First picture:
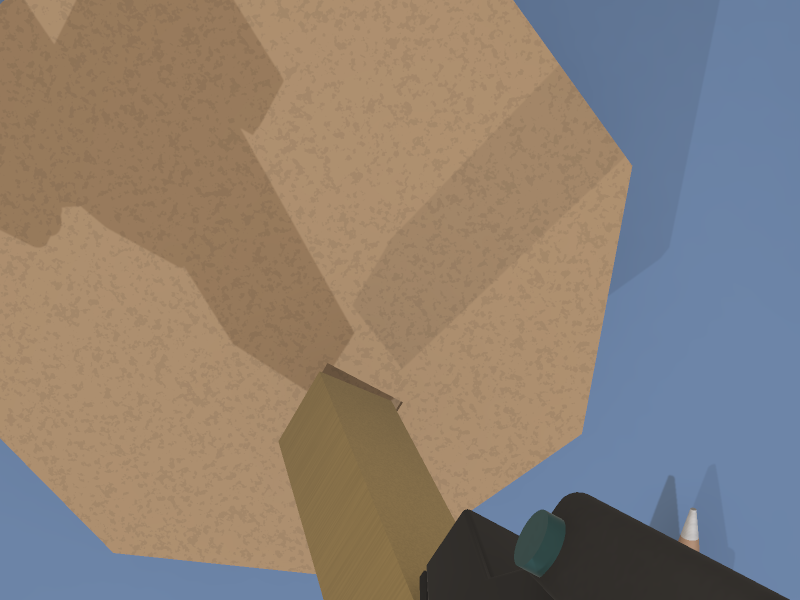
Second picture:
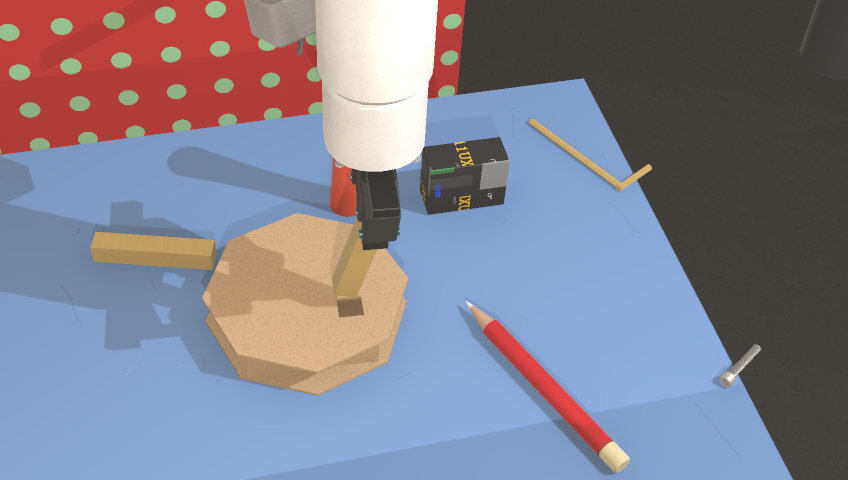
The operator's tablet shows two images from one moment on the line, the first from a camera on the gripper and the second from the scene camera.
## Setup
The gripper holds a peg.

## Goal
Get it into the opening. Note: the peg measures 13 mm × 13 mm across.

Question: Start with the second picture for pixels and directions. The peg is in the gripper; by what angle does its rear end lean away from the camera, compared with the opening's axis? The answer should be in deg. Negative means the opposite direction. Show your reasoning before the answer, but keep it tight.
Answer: Leading end at [344, 287]
30 mm back along its center line: [359, 251]
If it were straight, that would be at [343, 252]
The difference has a component of 2.4 px farther from the camera
At about 1.37 px/mm, that's 2.4 / 1.37 = 1.8 mm
Its rear end leans asin(1.8 / 30) = 3° that way, so its leading end points closer to the camera
=> +3

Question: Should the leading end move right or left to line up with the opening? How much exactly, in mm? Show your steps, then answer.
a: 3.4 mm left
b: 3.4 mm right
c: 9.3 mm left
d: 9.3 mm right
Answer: Leading end at [344, 287], opening at [350, 306]
Gap along the axis ≈ 12.6 mm
Pushed straight in, it lands at [344, 301]
Its miss has a component of 5.9 px left
Scale that way ≈ 1.75 px/mm
Offset = 5.9 / 1.75 = 3.4 mm
=> b

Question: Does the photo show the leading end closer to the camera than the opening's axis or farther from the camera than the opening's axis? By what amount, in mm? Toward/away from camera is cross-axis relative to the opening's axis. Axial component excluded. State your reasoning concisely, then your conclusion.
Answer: The second picture: leading end at [344, 287], opening at [350, 306]
The first picture: leading end at [335, 421], opening at [345, 417]
Let g be the gap along the axis, d the offset away from the second picture's camera, and s the offset to the right in the second picture
s ≈ -3.4 mm
In the second picture it looks 10.6 mm out along the axis: 0.62 g + 0.78 d = 10.6
In the first picture it looks 0.8 mm out along the axis: 0.4 g - 0.81 d + 0.42 s = 0.8
Solving: g = 12.7 mm, d = 3.5 mm
=> 3.5 mm farther

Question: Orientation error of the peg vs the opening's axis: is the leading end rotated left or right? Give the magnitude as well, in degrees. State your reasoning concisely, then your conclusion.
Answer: Leading end at [344, 287]
30 mm back along its center line: [359, 251]
If it were straight, that would be at [343, 252]
The difference has a component of 15.5 px right
At about 1.83 px/mm, that's 15.5 / 1.83 = 8.5 mm
Its rear end leans asin(8.5 / 30) = 16° that way, so its leading end points left
=> 16 degrees left

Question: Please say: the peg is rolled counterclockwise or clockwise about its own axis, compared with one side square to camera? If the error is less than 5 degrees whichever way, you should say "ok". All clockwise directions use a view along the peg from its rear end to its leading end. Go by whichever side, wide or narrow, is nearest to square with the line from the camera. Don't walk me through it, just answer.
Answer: counterclockwise
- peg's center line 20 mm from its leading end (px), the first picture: [365, 494]
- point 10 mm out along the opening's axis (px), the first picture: [341, 442]
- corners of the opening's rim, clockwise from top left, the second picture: [336, 298], [360, 295], [364, 314], [339, 317]
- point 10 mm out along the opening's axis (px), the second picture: [350, 295]
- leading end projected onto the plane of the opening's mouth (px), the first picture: [340, 390]

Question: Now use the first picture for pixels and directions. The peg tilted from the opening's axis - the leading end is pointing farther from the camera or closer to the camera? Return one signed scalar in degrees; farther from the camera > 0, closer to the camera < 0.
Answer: -4

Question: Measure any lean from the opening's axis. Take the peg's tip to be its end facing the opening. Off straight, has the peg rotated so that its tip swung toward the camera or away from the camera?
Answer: Toward the camera
